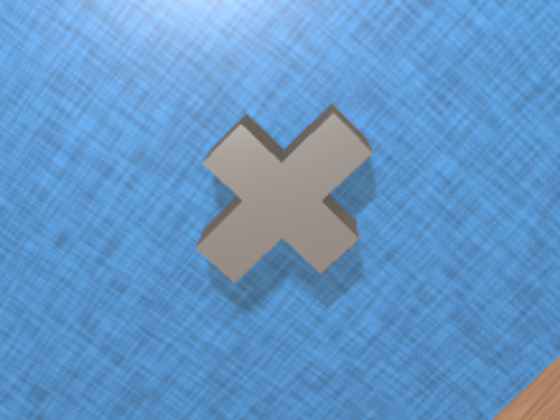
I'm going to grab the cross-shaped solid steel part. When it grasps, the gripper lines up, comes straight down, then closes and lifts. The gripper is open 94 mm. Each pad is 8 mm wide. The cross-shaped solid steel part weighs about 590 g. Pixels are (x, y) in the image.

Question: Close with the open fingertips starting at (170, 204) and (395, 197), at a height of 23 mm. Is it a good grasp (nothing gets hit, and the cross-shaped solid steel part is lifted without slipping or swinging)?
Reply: Yes
